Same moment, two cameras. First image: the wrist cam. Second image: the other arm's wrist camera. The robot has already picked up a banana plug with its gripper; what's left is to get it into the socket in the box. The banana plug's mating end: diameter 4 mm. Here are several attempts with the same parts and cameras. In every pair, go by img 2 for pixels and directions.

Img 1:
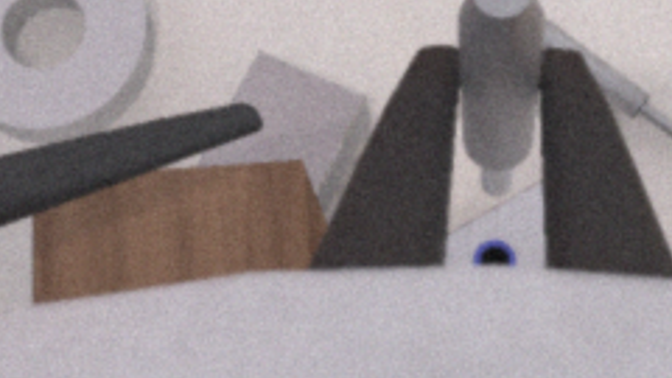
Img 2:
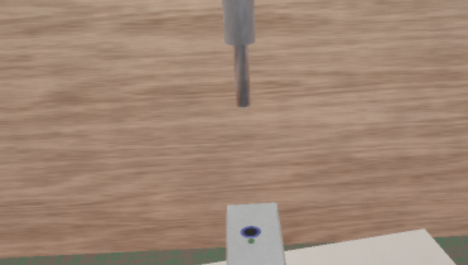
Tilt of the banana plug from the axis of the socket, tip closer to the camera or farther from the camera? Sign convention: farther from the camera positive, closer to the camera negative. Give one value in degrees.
0
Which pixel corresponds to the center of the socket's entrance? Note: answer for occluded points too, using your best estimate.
[250, 232]
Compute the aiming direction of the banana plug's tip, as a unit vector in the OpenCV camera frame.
[0.04, 0.89, 0.46]

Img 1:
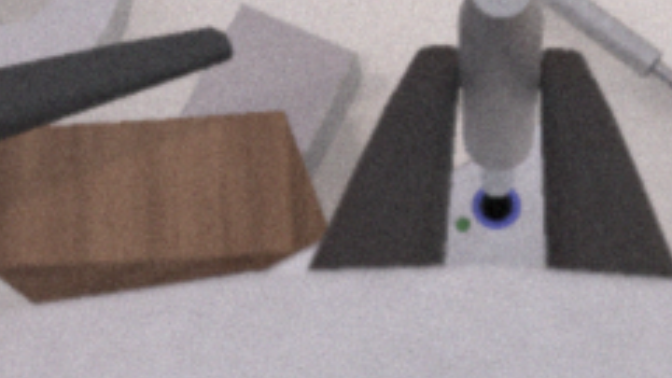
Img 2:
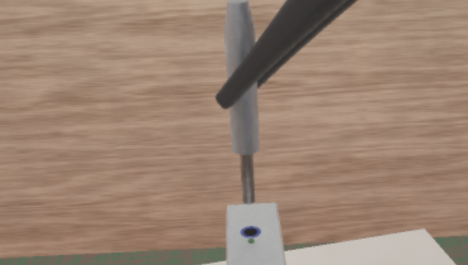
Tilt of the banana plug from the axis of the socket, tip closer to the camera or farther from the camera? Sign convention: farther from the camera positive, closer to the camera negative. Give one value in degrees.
0
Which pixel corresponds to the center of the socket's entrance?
[250, 232]
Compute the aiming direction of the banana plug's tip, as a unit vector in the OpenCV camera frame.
[0.04, 0.88, 0.47]

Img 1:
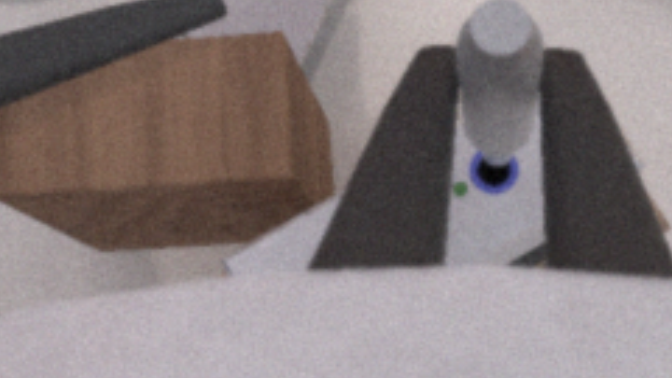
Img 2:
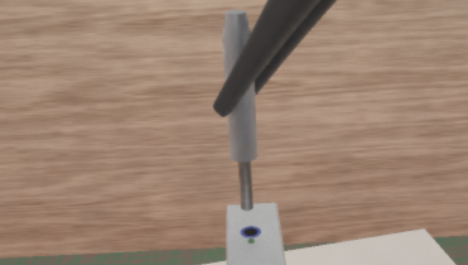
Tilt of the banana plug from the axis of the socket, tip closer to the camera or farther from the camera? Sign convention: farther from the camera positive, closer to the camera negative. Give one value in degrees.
0
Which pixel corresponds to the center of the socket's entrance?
[250, 232]
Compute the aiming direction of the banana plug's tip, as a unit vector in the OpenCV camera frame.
[0.04, 0.88, 0.47]

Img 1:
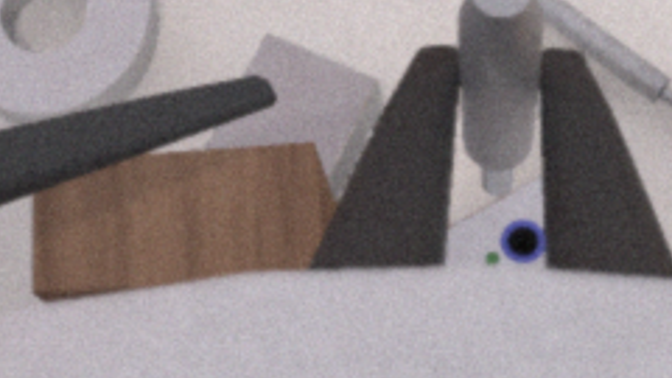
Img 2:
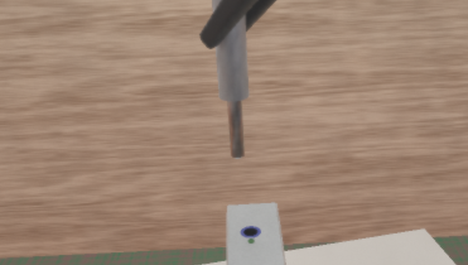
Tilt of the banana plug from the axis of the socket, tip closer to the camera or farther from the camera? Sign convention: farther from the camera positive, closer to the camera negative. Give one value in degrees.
0
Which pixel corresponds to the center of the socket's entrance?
[250, 232]
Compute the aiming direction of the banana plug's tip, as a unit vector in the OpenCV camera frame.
[0.04, 0.88, 0.47]

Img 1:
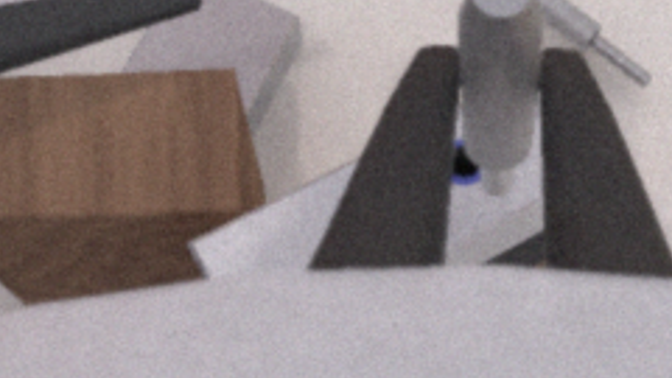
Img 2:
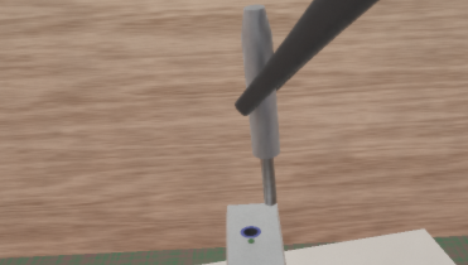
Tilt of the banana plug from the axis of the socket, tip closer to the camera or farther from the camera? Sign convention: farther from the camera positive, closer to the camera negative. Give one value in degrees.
3
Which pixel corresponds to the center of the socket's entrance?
[250, 232]
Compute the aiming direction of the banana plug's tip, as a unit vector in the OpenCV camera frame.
[0.09, 0.85, 0.51]
